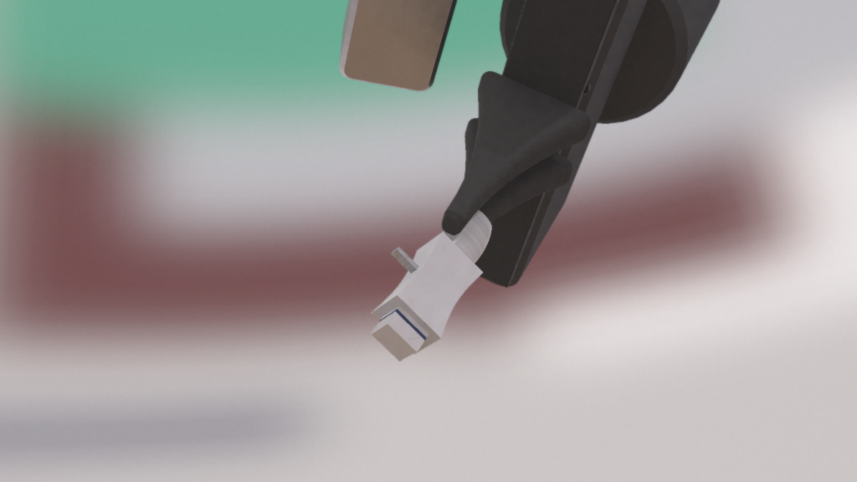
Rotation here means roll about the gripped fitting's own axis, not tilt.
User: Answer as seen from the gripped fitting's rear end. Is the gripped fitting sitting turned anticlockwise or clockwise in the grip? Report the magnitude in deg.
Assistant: 27 degrees anticlockwise
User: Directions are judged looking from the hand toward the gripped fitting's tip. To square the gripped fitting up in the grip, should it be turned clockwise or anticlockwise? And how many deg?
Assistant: 27 degrees clockwise
